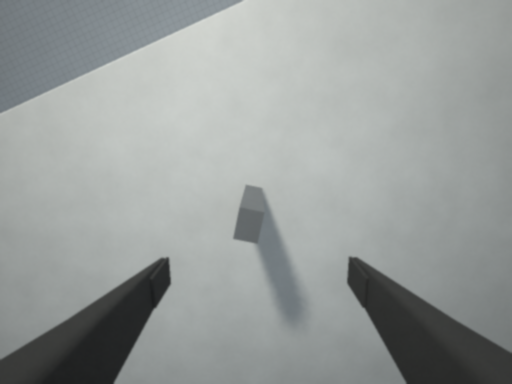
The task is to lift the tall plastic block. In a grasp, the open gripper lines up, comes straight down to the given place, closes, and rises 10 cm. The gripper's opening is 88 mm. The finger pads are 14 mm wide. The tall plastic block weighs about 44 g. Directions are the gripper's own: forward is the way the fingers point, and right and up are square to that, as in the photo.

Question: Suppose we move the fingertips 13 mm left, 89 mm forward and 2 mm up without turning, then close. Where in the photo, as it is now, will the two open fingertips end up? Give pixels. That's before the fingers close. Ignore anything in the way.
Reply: (191, 215) and (295, 214)

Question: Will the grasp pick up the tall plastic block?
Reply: Yes
